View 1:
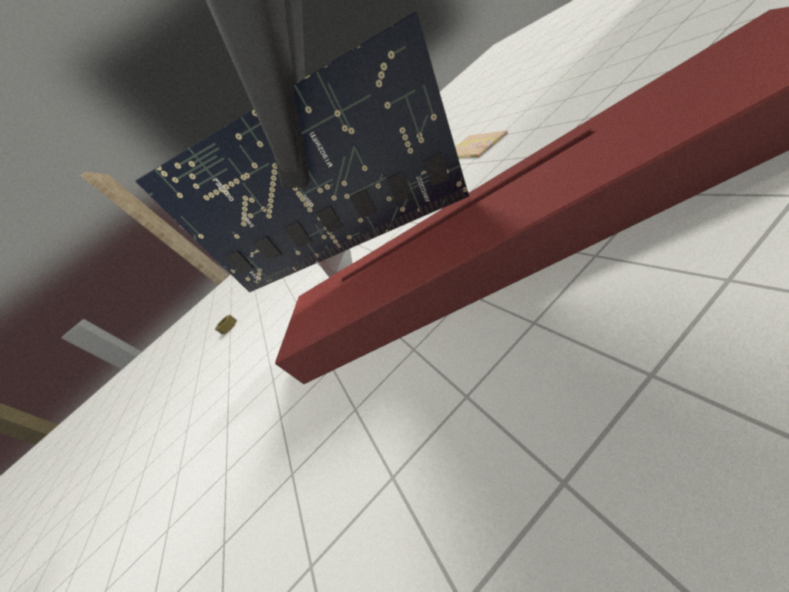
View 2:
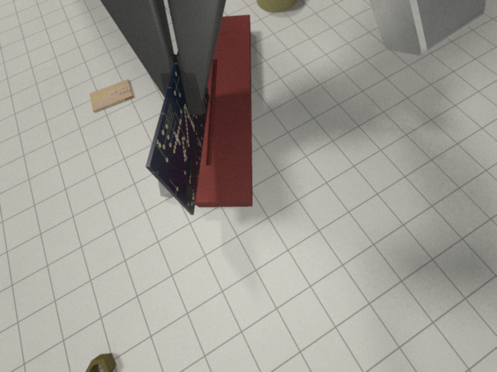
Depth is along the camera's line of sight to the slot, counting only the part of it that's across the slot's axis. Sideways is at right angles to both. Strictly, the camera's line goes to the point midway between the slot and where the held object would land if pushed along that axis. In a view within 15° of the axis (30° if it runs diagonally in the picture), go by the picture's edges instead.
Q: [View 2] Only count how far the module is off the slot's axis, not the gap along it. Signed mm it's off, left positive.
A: 19.0 mm
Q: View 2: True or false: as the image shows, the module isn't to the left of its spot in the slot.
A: False
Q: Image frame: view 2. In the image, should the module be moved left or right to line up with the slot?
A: Right
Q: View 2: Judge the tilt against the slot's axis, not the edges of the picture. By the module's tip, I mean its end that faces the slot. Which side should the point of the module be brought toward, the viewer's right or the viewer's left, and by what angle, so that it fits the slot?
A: The viewer's right, 7°
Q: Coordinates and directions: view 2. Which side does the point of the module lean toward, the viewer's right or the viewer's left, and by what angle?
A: The viewer's left, 7°
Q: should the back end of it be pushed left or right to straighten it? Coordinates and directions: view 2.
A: left
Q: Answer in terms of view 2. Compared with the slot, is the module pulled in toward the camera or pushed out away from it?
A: Pulled in
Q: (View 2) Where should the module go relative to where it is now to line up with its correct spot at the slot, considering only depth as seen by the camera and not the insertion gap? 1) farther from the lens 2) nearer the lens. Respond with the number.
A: 1
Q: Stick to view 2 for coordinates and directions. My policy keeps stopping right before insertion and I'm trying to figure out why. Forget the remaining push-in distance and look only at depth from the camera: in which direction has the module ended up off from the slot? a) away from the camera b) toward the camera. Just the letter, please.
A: b
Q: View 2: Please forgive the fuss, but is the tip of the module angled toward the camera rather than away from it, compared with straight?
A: Yes
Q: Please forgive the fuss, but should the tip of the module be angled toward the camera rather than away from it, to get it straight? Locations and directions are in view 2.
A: No
